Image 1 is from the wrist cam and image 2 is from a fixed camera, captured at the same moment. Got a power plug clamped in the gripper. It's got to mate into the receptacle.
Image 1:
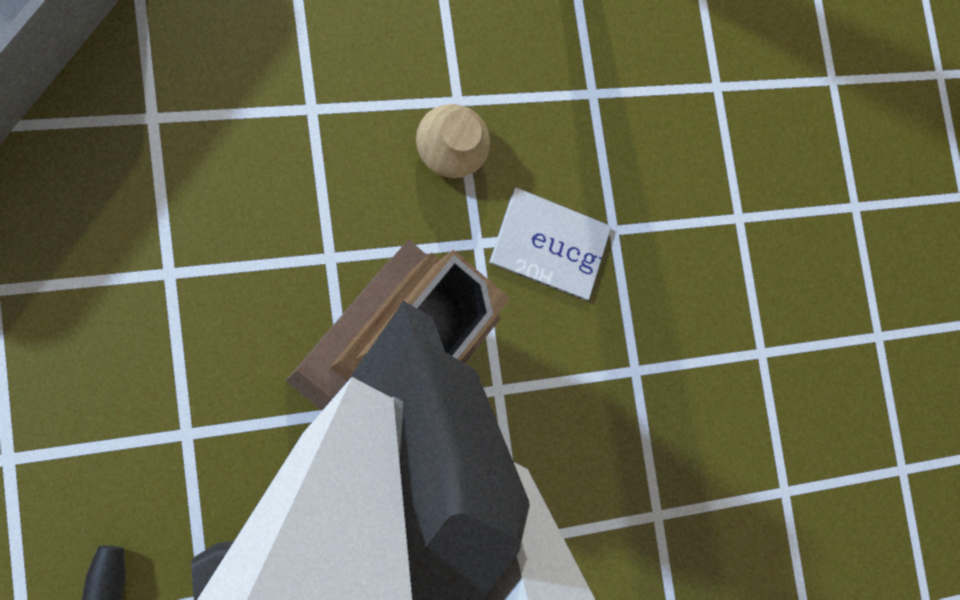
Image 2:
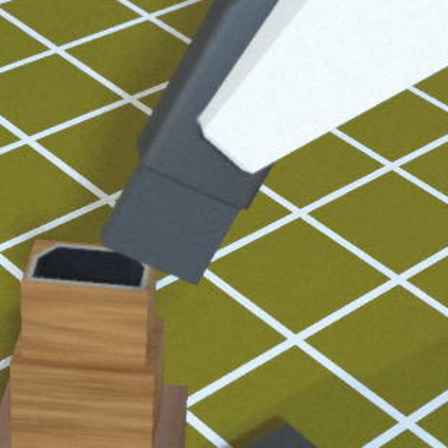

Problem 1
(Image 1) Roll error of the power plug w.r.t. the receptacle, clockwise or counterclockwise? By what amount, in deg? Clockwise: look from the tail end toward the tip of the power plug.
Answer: Counterclockwise, 10°
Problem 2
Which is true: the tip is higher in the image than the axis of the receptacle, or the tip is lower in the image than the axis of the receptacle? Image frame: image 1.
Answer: Lower
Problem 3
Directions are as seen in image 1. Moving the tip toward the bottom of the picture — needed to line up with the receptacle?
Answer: No
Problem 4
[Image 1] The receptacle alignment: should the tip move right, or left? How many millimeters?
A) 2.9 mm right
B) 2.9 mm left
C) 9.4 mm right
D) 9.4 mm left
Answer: C
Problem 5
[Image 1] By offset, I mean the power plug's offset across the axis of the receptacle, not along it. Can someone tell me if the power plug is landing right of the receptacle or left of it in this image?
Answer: It's landing left of it.
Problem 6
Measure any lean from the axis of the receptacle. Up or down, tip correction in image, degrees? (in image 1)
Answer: Down 30°
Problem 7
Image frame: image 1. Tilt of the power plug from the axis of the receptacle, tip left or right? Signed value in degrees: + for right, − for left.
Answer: 2
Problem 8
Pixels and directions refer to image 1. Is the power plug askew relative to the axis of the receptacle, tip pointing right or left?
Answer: Right
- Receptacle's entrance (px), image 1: (440, 324)
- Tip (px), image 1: (393, 361)
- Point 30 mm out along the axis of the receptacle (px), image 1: (482, 304)
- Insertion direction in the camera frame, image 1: [-0.25, 0.13, 0.96]
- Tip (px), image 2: (147, 255)
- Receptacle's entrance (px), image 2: (90, 265)
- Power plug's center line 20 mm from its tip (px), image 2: (195, 168)
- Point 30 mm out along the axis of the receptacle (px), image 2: (92, 138)
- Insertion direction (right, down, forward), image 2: [-0.09, 0.87, 0.48]
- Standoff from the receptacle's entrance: 6.0 mm
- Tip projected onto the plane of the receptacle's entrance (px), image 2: (146, 280)
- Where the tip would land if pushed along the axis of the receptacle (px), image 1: (388, 363)
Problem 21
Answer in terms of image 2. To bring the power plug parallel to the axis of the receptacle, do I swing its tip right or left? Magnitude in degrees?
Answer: Right, 26°
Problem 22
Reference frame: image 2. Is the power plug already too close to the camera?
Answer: Yes
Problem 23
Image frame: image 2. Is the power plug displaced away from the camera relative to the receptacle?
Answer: No
